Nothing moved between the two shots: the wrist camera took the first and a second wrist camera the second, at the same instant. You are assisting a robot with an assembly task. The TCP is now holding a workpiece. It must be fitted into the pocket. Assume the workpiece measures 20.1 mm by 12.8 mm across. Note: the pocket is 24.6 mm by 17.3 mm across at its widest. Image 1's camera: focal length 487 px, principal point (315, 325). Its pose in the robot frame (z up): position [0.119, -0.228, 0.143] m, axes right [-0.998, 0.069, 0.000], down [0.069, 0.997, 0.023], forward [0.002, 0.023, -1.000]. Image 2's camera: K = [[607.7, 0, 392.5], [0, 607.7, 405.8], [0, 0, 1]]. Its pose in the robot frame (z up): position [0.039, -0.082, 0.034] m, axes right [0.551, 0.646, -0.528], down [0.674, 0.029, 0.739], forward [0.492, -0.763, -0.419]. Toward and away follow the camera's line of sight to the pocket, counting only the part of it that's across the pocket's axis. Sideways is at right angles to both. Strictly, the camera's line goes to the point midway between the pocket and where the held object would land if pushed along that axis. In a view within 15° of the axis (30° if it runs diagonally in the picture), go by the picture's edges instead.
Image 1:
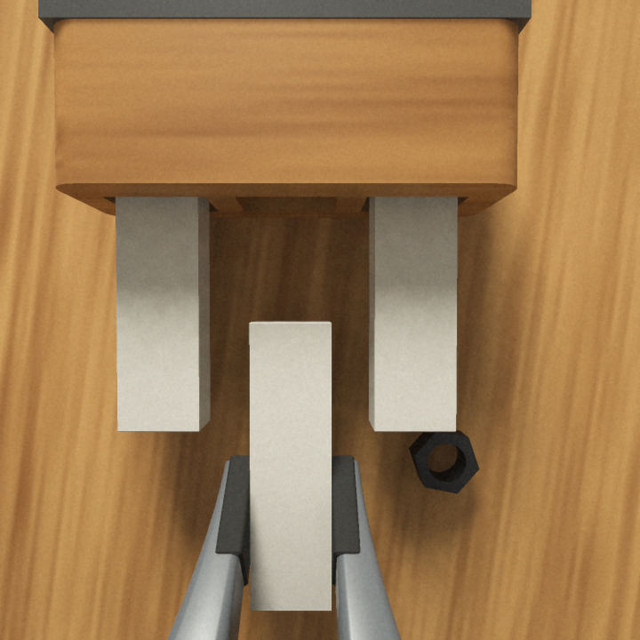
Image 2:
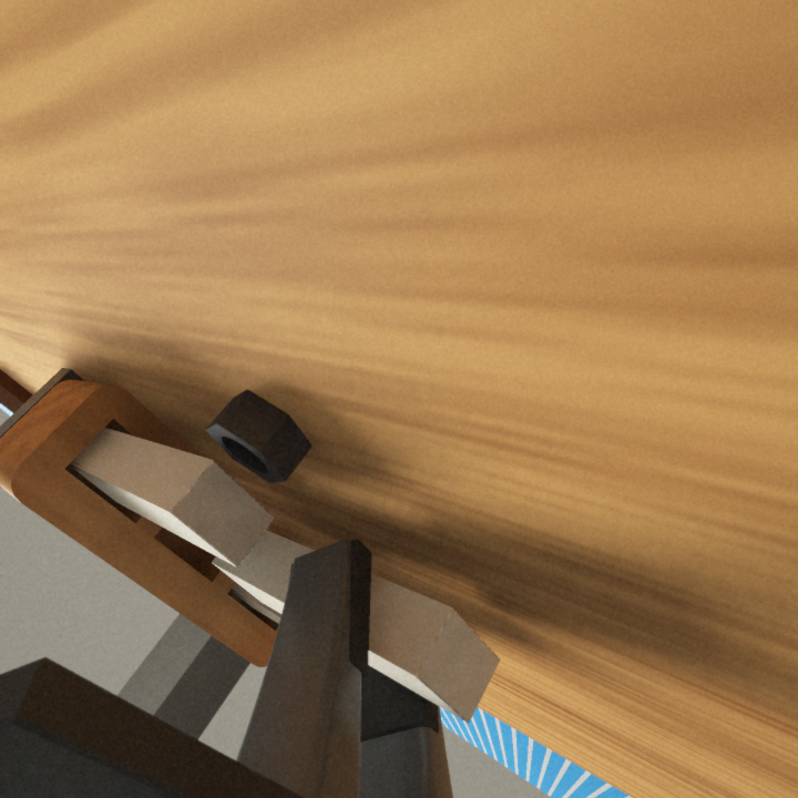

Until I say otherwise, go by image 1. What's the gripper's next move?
It's lined up and straight, so push it straight in.

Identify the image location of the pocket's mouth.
(288, 205)

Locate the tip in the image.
(291, 321)

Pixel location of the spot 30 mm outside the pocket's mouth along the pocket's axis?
(288, 321)

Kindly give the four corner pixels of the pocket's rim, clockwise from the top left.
(234, 196), (337, 196), (334, 212), (245, 212)

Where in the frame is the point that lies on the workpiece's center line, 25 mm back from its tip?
(291, 418)

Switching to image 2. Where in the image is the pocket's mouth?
(203, 536)

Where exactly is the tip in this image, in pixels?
(252, 561)

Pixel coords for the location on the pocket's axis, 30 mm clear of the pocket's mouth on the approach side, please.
(255, 562)

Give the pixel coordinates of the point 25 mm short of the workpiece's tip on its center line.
(307, 589)

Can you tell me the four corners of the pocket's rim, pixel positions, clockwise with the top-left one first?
(194, 489), (247, 535), (212, 582), (154, 537)

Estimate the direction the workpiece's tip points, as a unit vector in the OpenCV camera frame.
[-0.68, -0.07, 0.73]

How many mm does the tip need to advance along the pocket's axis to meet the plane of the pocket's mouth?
30.0 mm

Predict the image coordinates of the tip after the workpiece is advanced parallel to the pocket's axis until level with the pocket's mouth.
(200, 535)

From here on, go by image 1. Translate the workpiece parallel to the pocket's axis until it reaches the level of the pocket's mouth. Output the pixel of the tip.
(291, 204)
